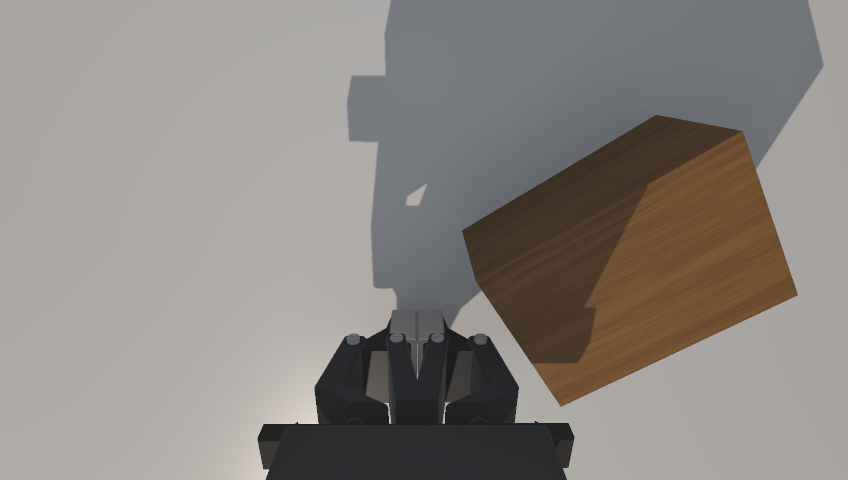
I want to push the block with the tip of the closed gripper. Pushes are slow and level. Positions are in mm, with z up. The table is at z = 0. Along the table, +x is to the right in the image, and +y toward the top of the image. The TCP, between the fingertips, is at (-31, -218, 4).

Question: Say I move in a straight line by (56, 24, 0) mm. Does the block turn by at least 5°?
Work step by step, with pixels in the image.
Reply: The push goes from (417, 336) to (559, 282).
In the image, it goes mostly right.
The center of mass is at (609, 258). Projected to the push's height, it's at (590, 240).
The push's line passes below the center of mass.
Pushing right, below the center of mass, turns it counterclockwise.
Answer: Yes

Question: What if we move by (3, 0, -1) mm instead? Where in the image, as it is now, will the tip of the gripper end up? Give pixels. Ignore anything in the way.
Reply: (425, 334)

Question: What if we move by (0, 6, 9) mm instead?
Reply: (417, 337)
